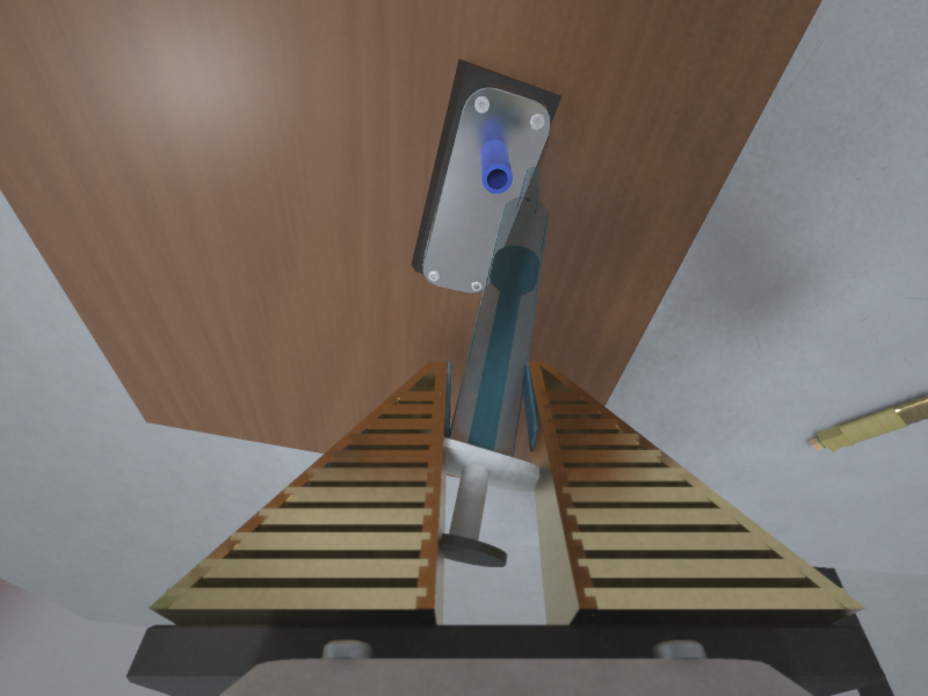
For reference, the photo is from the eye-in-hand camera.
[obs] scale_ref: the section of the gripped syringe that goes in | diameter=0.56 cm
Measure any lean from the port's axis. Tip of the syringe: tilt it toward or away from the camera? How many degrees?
Away, 8°
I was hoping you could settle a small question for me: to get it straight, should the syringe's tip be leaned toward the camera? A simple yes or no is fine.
No
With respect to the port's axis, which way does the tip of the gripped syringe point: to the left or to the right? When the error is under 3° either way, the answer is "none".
Right
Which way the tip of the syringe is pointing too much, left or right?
It points too much to the right.
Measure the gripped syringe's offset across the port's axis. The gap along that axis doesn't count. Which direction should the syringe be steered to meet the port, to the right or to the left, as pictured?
It should be steered to the left.
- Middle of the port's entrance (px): (497, 179)
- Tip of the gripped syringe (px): (533, 173)
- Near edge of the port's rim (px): (495, 169)
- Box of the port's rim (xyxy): [486, 168, 507, 189]
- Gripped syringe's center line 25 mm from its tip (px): (522, 227)
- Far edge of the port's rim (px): (499, 189)
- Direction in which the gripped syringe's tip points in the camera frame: [0.20, -0.81, 0.55]
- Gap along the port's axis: 2 mm
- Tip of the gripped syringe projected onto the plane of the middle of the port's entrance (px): (532, 170)
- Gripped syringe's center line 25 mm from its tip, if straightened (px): (544, 213)
